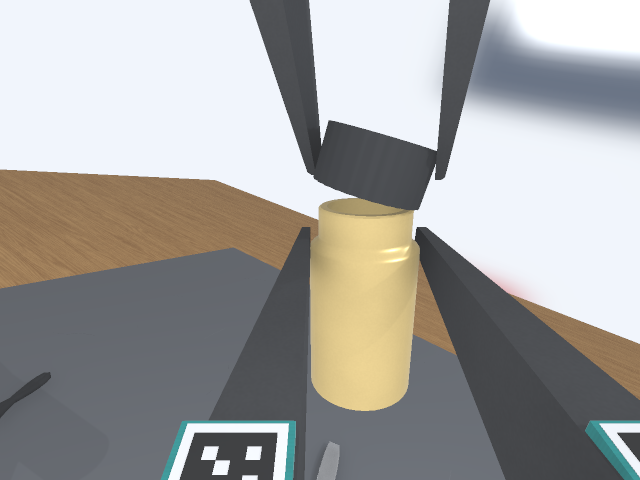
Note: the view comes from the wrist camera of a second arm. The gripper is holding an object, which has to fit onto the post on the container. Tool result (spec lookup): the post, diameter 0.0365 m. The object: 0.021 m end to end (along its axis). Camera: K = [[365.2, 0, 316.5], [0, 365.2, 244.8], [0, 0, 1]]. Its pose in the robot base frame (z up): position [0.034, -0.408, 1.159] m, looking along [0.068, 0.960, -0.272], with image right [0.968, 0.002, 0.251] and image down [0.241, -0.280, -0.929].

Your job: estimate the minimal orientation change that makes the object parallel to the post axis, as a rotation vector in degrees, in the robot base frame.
[0, -16, 0]
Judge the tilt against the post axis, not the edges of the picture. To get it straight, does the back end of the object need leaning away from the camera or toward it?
Toward the camera
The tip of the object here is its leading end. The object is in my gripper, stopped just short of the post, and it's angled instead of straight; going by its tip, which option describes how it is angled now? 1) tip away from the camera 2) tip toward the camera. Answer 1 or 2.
2
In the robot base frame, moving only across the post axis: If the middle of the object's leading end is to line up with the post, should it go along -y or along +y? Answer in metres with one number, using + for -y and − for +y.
-0.0022
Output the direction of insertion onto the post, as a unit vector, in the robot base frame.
[0.25, 0.03, -0.97]
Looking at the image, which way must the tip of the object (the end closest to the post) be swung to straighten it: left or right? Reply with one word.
right
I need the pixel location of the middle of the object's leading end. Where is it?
(365, 192)
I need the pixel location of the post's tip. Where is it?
(365, 205)
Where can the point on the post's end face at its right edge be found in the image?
(411, 207)
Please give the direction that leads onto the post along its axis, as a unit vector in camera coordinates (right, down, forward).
[0.00, 0.95, 0.30]
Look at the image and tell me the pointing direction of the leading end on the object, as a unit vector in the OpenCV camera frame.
[-0.27, 0.92, 0.29]
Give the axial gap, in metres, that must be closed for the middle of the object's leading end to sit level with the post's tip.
0.0058 m
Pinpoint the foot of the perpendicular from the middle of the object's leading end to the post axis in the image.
(366, 191)
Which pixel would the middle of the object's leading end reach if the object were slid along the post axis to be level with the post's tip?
(365, 207)
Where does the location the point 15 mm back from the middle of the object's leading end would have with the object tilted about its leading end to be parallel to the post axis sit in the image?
(367, 151)
